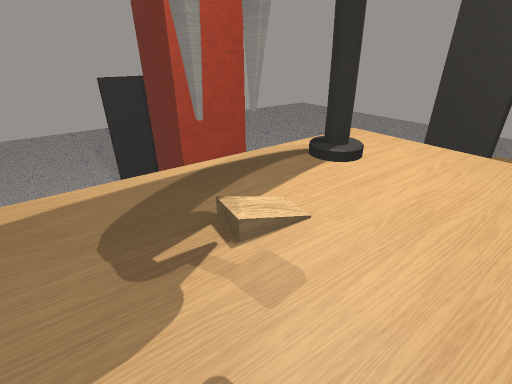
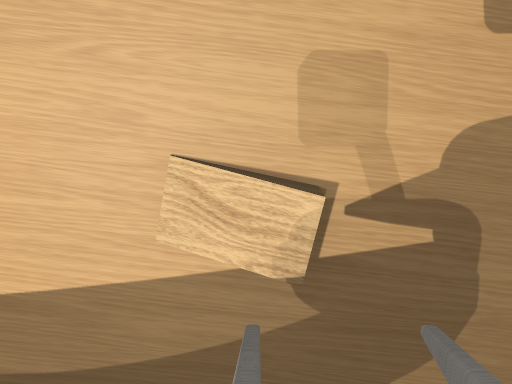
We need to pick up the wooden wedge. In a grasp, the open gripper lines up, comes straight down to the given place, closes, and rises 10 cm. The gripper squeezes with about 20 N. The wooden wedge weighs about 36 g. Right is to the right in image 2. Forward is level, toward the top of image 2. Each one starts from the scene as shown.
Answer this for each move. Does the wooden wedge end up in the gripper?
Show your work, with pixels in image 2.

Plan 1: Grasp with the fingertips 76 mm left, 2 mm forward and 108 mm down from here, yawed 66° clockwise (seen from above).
Open fingertips: [148, 178] and [187, 255]
Their height above the table: 3 mm
Way in: clear.
The fingers overlap it by 5 mm from their tips.
They meet a corner or a slope.
That's too steep for friction to hold.
Answer: No.

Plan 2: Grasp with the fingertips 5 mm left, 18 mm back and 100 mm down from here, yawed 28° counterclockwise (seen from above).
Open fingertips: [253, 275] and [333, 237]
Their height above the table: 11 mm
Way in: clear.
The fingers overlap it by 14 mm from their tips.
They meet a corner or a slope.
That's too steep for friction to hold.
Answer: No.
